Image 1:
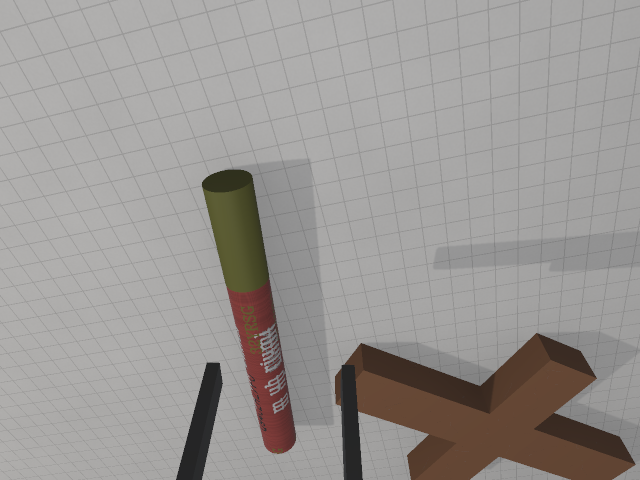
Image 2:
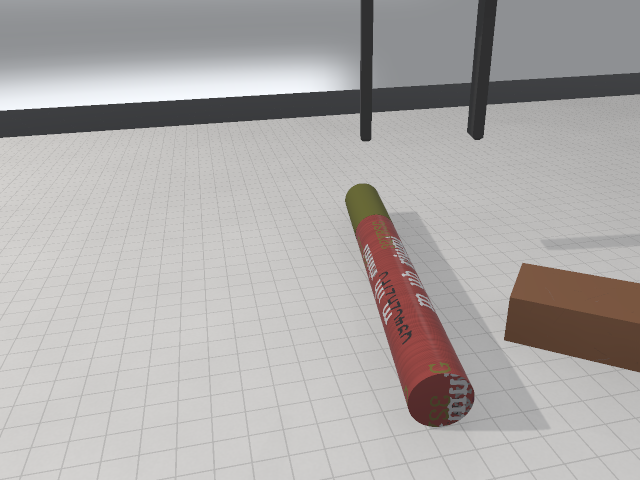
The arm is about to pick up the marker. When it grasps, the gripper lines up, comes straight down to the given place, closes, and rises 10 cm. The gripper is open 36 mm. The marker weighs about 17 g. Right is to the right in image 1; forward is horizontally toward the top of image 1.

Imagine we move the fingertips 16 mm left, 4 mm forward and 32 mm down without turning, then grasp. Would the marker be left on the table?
Yes

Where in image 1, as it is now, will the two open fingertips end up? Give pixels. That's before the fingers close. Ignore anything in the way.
(190, 292) and (292, 294)

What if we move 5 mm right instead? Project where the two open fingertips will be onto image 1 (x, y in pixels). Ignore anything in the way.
(237, 371) and (355, 373)

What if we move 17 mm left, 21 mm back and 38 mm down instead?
(203, 330) and (294, 331)

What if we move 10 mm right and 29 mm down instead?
(265, 305) and (367, 307)

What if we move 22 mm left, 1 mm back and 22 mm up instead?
(123, 439) and (260, 441)

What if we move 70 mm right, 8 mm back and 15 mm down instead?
(438, 352) and (545, 354)

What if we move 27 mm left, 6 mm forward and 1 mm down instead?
(127, 354) and (249, 356)

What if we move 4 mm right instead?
(234, 370) and (353, 372)

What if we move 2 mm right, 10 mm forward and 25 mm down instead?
(238, 292) and (345, 294)
